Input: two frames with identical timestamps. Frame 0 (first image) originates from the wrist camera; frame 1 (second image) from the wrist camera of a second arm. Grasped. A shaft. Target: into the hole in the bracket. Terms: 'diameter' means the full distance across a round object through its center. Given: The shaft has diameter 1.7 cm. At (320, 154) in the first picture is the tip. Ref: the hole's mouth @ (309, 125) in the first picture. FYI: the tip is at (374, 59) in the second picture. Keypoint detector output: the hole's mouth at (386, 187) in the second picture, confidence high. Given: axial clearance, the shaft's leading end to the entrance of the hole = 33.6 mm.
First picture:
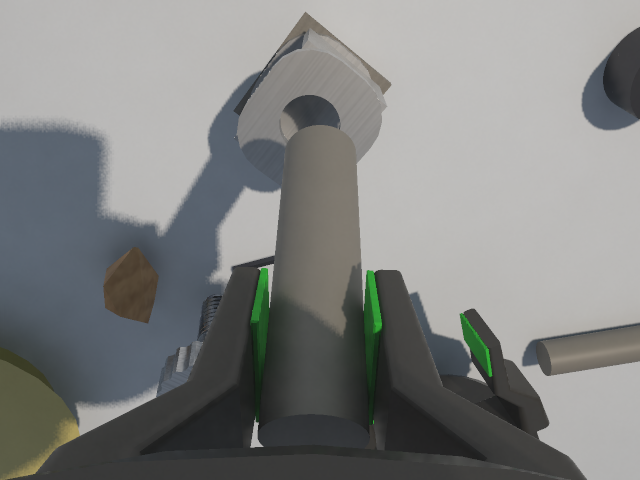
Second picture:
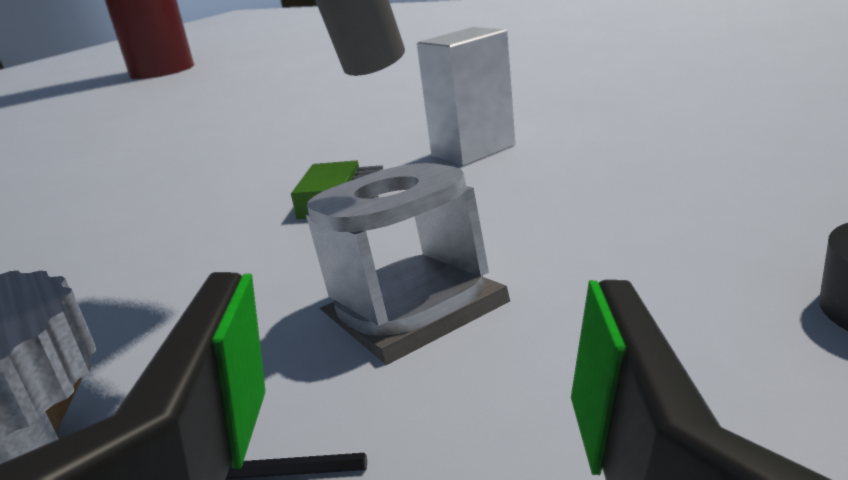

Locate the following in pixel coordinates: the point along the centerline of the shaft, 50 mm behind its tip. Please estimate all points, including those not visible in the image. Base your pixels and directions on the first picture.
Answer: (316, 333)
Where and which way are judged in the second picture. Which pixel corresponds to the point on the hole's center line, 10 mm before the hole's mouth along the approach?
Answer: (378, 151)
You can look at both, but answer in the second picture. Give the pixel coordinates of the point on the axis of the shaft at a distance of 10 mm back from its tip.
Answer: (360, 22)
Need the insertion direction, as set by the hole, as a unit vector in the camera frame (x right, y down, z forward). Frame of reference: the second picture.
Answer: [0.20, 0.92, 0.34]
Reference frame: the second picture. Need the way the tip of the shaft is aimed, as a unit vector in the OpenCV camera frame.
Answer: [0.29, 0.75, 0.59]
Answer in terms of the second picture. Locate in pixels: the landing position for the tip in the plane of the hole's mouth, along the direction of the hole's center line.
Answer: (401, 182)
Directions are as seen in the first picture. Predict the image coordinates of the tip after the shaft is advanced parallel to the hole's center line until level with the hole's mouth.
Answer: (321, 115)
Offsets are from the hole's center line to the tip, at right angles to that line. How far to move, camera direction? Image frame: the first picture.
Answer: 3 mm away from the camera.
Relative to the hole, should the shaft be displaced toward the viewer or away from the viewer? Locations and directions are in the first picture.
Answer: Away from the viewer
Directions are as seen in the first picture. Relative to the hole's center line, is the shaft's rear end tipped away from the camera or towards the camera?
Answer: Away
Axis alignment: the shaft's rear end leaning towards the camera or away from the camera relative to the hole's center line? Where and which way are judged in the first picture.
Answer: Away
